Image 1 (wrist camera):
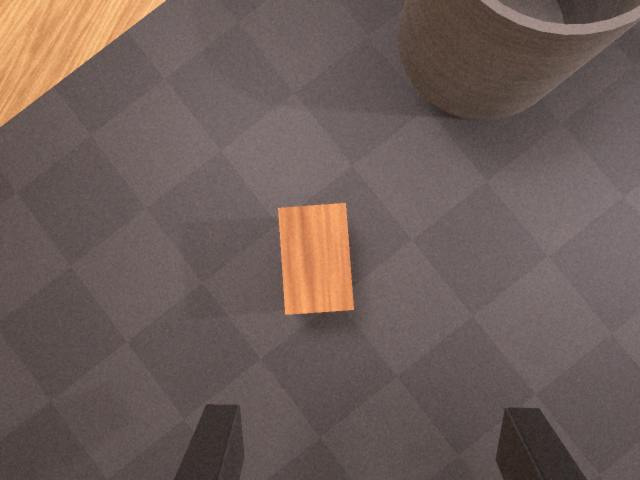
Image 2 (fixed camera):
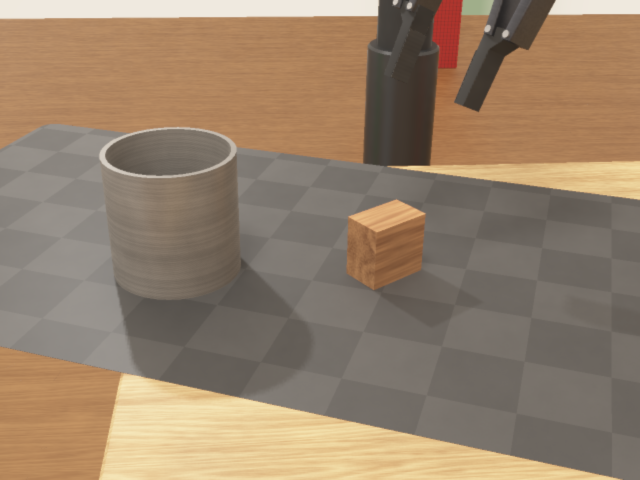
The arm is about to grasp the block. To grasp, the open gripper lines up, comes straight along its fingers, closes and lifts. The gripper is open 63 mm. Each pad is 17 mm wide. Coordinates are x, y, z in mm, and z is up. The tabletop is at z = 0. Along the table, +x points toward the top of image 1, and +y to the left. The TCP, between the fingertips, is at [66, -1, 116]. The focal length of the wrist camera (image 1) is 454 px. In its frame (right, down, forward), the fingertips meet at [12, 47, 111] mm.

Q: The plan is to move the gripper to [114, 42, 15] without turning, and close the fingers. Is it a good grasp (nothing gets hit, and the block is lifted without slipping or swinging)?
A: No

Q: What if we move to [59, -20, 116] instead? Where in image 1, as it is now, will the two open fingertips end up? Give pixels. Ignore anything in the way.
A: [317, 462] and [577, 466]

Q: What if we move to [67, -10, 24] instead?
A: [302, 355] and [443, 356]

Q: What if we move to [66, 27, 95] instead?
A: [161, 404] and [375, 406]

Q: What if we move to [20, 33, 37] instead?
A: [195, 476] and [346, 478]

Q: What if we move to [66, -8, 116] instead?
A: [269, 431] and [527, 434]

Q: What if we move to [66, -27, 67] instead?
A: [341, 381] and [520, 383]
